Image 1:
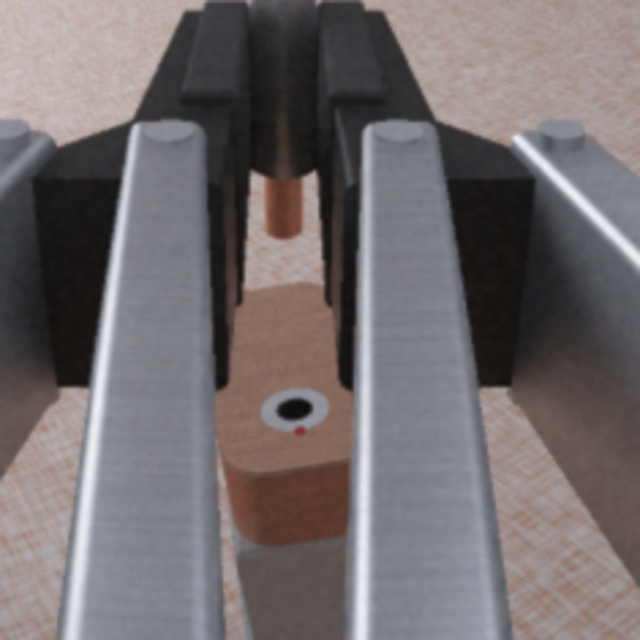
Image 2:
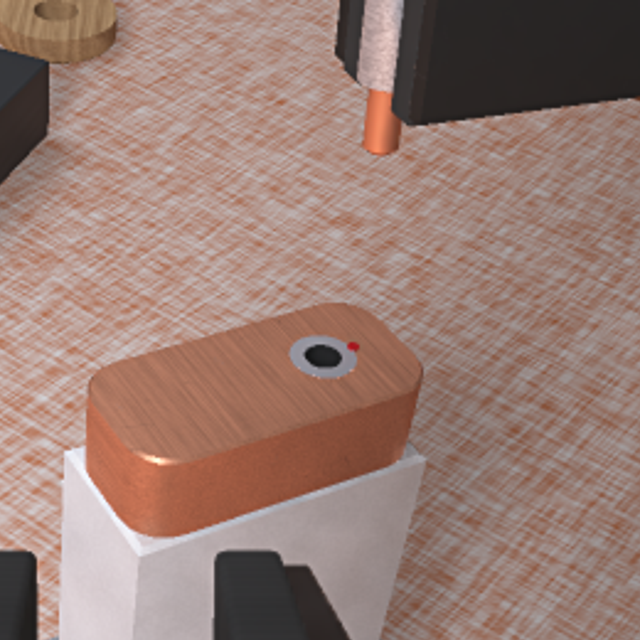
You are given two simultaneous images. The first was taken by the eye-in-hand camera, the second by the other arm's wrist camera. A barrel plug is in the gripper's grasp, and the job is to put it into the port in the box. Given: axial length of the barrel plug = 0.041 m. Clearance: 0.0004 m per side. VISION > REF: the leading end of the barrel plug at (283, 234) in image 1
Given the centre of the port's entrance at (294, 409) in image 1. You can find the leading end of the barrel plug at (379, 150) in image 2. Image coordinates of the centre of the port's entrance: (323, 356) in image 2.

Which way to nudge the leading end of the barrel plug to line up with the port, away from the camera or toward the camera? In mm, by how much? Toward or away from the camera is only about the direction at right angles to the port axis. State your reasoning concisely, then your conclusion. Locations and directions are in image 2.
Image 2: tip at (379, 150), port at (323, 356)
Image 1: tip at (283, 234), port at (294, 409)
Let g be the gap along the axis, d the offset away from image 2's camera, and s the offset to the right in image 2
s ≈ 2.7 mm
In image 2 it looks 31.4 mm out along the axis: 0.8 g + 0.61 d = 31.4
In image 1 it looks 25.2 mm out along the axis: 0.78 g - 0.37 d - 0.51 s = 25.2
Solving: g = 36.1 mm, d = 4.2 mm
Answer: Toward, 4.2 mm

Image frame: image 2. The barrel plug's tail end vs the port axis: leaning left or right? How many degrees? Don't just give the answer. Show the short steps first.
Tip at (379, 150)
20 mm back along its center line: (396, 16)
If it were straight, that would be at (404, 23)
The difference has a component of 9.2 px left
At about 7.15 px/mm, that's 9.2 / 7.15 = 1.3 mm
Its tail end leans asin(1.3 / 20) = 4° that way, so its tip points right
Answer: Left, 4°

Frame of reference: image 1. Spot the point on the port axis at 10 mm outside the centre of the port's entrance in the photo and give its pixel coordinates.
(288, 361)

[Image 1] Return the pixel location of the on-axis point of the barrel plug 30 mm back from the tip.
(283, 36)

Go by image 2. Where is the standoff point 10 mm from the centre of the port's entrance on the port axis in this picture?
(332, 307)

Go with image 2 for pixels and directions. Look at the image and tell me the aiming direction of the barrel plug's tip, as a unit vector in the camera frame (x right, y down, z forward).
[-0.01, 0.75, 0.66]

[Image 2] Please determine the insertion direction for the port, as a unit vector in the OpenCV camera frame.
[-0.06, 0.68, 0.73]

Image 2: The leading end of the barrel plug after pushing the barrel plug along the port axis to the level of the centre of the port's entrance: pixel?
(342, 343)

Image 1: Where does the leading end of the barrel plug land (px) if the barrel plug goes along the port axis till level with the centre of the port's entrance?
(309, 426)
